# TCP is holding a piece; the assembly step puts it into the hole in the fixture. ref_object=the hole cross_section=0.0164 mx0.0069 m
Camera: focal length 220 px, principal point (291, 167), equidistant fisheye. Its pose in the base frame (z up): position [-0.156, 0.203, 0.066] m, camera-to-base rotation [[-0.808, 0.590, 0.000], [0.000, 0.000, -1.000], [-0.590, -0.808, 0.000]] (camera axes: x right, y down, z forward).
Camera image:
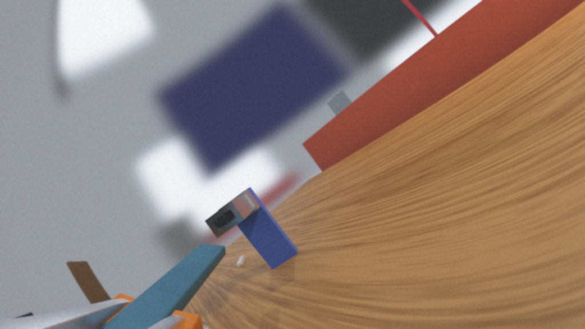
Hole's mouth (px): (223, 220)
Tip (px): (212, 249)
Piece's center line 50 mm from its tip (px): (169, 294)
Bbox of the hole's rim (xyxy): [211, 208, 236, 230]
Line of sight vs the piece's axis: 29.7 deg
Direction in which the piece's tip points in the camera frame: [0.00, 0.00, 1.00]
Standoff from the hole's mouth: 23.5 mm
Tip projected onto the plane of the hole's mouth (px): (224, 237)

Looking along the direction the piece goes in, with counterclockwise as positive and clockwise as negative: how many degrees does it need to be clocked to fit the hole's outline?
36.1°

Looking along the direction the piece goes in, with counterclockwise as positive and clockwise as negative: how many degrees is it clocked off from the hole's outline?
-36.1°

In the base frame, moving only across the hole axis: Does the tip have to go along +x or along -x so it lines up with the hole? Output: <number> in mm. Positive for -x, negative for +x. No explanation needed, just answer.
6.9

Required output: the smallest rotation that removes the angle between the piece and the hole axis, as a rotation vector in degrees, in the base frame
[0, 0, 0]

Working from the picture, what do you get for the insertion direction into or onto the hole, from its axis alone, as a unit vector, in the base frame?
[0.00, -1.00, 0.00]

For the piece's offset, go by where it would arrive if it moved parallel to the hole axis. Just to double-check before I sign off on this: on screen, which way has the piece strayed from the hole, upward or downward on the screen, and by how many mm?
Downward, 11.6 mm

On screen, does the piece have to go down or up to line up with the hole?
Up
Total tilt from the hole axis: 0.1 deg
